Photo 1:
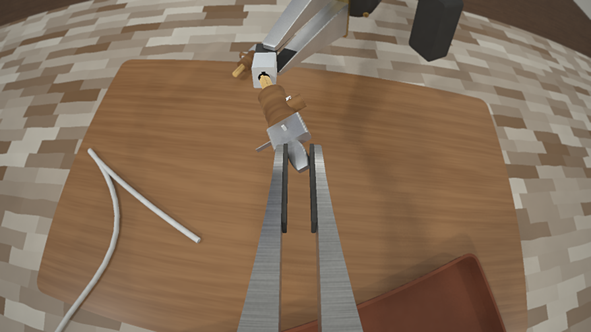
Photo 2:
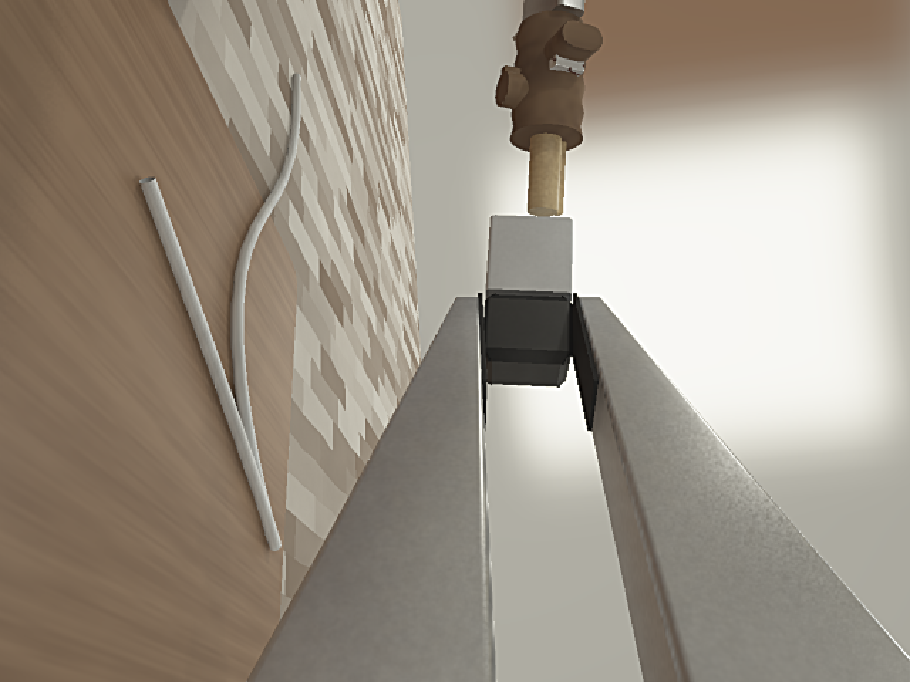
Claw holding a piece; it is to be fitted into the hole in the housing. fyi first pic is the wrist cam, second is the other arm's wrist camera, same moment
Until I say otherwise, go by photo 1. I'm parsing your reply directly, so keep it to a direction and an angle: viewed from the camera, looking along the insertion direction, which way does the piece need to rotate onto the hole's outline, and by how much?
clockwise 23°
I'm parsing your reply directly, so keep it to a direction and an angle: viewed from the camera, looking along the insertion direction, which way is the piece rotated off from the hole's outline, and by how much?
counterclockwise 23°
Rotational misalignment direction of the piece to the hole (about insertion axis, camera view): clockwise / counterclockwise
counterclockwise
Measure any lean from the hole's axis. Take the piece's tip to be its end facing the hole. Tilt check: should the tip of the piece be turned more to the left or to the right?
right
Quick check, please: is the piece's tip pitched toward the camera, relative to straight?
No
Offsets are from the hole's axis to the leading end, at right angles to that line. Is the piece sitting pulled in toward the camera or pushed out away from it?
Pulled in toward the camera, 2.1 mm.
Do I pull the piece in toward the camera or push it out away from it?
Push it out away from the camera, 2.1 mm.
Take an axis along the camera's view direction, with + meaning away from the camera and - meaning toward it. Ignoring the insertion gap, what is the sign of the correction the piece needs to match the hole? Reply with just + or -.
+
